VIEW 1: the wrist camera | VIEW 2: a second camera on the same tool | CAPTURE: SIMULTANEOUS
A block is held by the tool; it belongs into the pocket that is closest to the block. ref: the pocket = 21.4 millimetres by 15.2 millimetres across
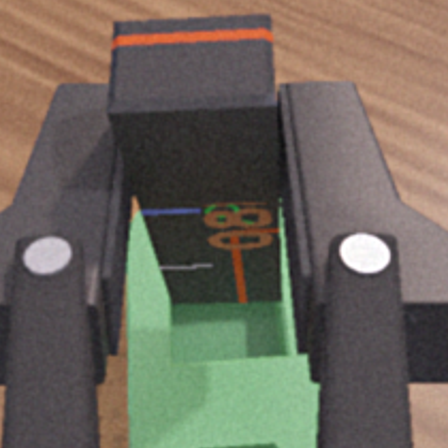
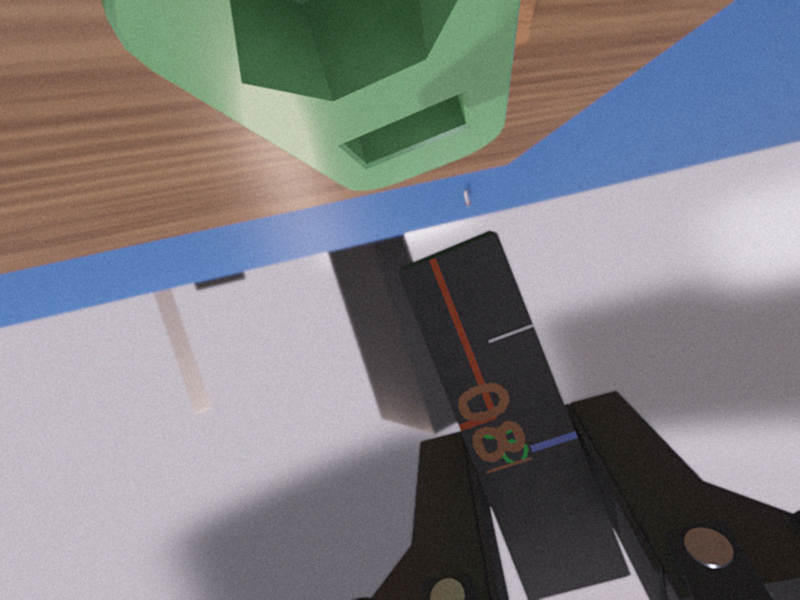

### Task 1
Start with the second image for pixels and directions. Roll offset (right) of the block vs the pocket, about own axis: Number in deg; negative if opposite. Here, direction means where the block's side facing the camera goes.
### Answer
4

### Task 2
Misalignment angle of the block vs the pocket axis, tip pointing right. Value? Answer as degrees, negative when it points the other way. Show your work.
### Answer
Tip at (445,250)
50 mm back along its center line: (542,495)
If it were straight, that would be at (524,499)
The difference has a component of 18.5 px right
At about 5.31 px/mm, that's 18.5 / 5.31 = 3.5 mm
Its tail end leans asin(3.5 / 50) = 4° that way, so its tip points left
Final answer: -4

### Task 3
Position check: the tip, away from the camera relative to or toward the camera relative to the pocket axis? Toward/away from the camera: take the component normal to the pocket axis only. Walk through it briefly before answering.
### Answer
The second image: tip at (445,250), pocket at (409,135)
The first image: tip at (226,268), pocket at (225,316)
Let g be the gap along the axis, d the offset away from the second image's camera, and s the offset to the right in the second image
s ≈ 0.1 mm
In the second image it looks 21.1 mm out along the axis: 0.94 g + 0.34 d = 21.1
In the first image it looks 7.7 mm out along the axis: 0.31 g + 0.95 d - 0.03 s = 7.7
Solving: g = 22.1 mm, d = 0.9 mm
Final answer: away

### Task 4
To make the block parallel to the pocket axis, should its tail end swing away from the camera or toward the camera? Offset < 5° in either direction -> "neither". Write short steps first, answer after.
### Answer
Tip at (445,250)
50 mm back along its center line: (542,495)
If it were straight, that would be at (524,499)
The difference has a component of 1.4 px toward the camera
At about 2.91 px/mm, that's 1.4 / 2.91 = 0.5 mm
Its tail end leans asin(0.5 / 50) = 1° that way, so its tip points away from the camera
Final answer: neither
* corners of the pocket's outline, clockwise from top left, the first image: (167,281), (277,273), (287,354), (171,363)
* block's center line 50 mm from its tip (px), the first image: (202,124)
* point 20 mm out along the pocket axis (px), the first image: (226,278)
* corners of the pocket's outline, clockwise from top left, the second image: (342,145), (462,94), (467,127), (367,167)
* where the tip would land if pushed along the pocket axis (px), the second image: (410,137)
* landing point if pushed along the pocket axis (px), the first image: (225,311)

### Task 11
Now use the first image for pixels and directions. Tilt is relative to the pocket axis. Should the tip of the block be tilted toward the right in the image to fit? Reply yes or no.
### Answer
no

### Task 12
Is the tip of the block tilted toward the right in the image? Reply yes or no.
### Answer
yes
